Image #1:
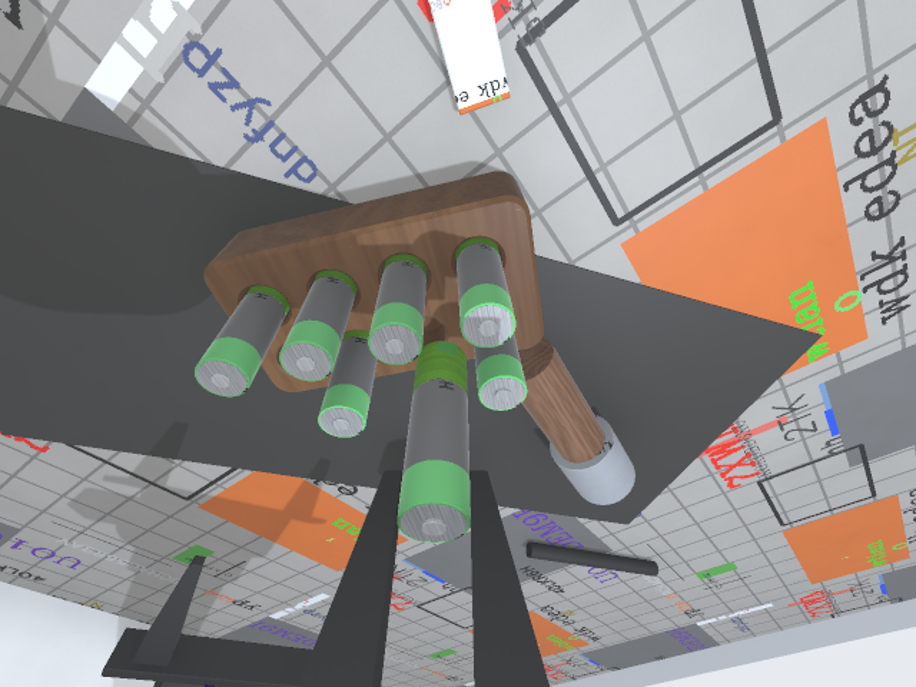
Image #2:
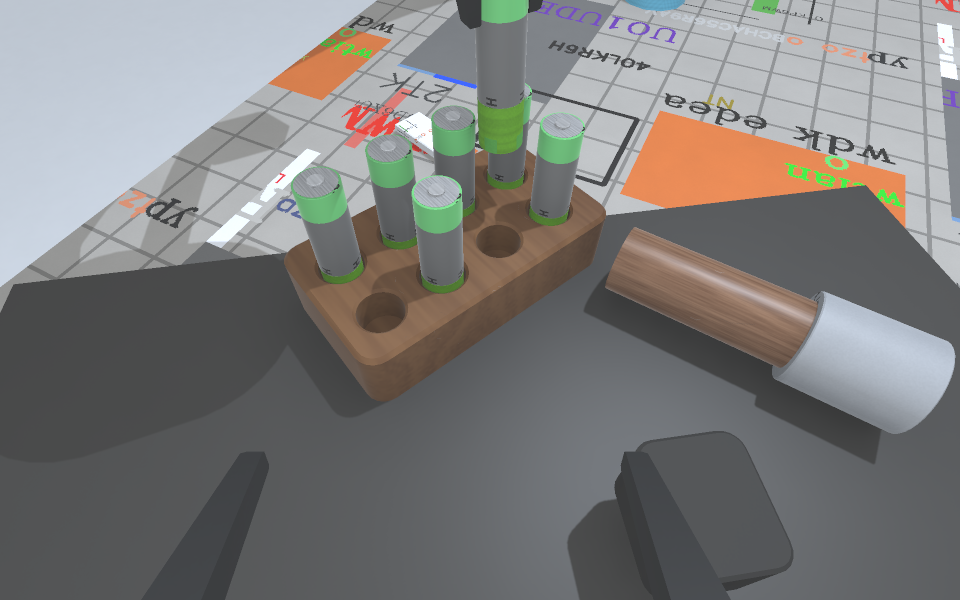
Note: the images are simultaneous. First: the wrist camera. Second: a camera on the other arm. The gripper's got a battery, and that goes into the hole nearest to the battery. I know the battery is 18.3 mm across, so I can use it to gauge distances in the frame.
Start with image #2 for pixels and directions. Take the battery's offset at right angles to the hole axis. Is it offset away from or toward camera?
Away
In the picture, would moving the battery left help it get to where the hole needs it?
No
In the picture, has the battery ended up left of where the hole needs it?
Yes
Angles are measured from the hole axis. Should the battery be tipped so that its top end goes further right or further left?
right
